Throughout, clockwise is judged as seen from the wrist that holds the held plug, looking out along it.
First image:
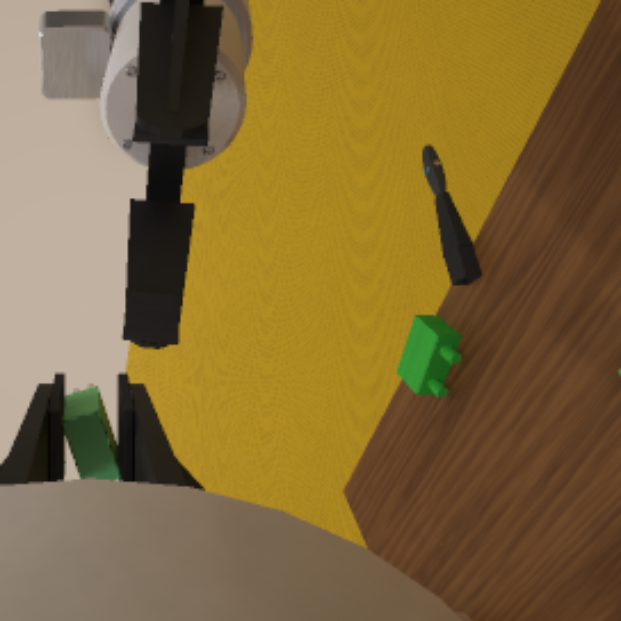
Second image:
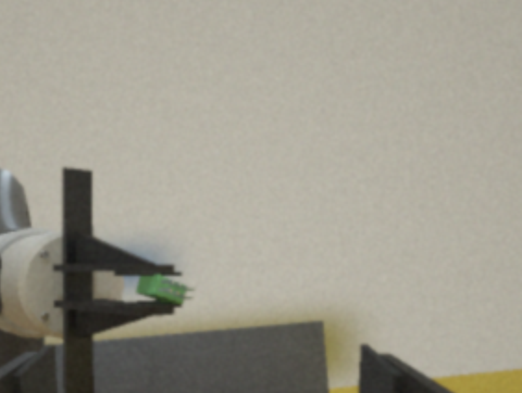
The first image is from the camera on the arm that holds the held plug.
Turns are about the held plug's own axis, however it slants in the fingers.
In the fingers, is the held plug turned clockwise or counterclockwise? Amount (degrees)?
Counterclockwise, 18.0 degrees
